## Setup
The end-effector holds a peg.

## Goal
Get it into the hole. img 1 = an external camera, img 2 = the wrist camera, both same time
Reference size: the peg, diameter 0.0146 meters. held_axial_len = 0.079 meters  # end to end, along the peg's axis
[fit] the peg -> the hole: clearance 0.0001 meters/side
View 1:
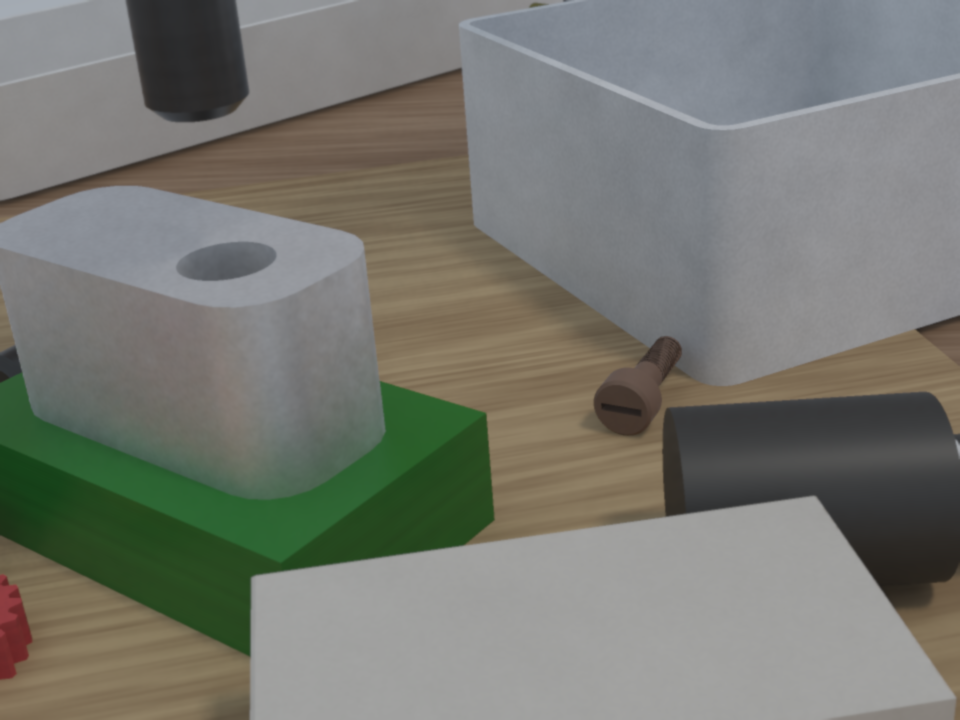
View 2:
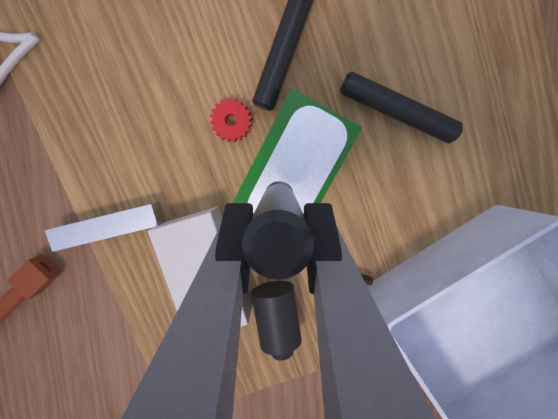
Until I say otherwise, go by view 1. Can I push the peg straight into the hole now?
Yes. It's lined up and straight, so slide it straight in.
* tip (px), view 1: [199, 111]
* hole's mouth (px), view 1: [226, 260]
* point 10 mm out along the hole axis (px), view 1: [215, 197]
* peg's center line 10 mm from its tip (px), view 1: [187, 40]
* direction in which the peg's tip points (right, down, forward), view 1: [0.07, 0.89, 0.45]
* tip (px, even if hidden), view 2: [279, 200]
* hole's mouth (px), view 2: [279, 195]
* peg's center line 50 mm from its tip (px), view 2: [278, 221]
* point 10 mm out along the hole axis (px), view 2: [279, 197]
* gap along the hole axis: 22.8 mm
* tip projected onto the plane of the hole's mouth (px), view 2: [279, 195]
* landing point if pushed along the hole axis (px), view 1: [224, 260]
